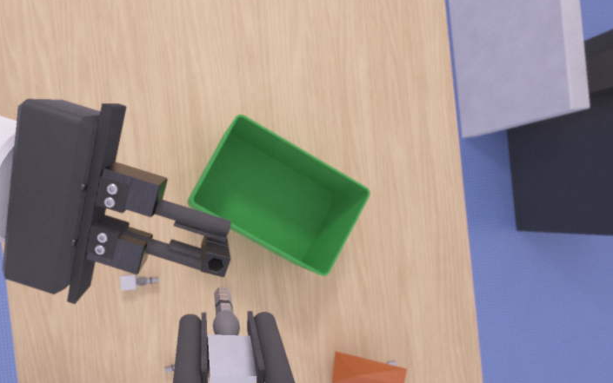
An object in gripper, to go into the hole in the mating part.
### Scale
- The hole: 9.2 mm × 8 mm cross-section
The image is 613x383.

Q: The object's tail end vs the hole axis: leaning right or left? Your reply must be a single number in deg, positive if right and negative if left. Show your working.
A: Tip at (222, 292)
30 mm back along its center line: (228, 346)
If it were straight, that would be at (226, 336)
The difference has a component of 1.7 px right
At about 2.62 px/mm, that's 1.7 / 2.62 = 0.6 mm
Its tail end leans asin(0.6 / 30) = 1° that way, so its tip points left
Answer: +1
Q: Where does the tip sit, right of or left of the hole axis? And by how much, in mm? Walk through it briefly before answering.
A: Tip at (222, 292), hole at (215, 265)
Gap along the axis ≈ 25.2 mm
Pushed straight in, it lands at (219, 265)
Its miss has a component of 4.2 px right
Scale that way ≈ 1.88 px/mm
Offset = 4.2 / 1.88 = 2.2 mm
Answer: 2.2 mm right
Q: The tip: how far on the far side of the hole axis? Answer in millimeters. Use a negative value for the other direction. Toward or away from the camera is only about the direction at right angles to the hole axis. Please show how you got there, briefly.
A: Tip at (222, 292), hole at (215, 265)
Gap along the axis ≈ 25.2 mm
Pushed straight in, it lands at (219, 265)
Its miss has a component of 1.0 px away from the camera
Scale that way ≈ 1.67 px/mm
Offset = 1.0 / 1.67 = 0.6 mm
Answer: +0.6
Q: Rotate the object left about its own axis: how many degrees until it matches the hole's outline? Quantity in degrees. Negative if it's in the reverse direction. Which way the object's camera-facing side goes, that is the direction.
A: -11
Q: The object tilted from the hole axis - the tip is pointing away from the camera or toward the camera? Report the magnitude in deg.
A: 11° toward
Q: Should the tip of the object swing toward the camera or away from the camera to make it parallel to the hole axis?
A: away
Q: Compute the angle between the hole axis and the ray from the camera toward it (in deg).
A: 29
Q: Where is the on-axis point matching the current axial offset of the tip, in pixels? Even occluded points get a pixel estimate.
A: (217, 291)
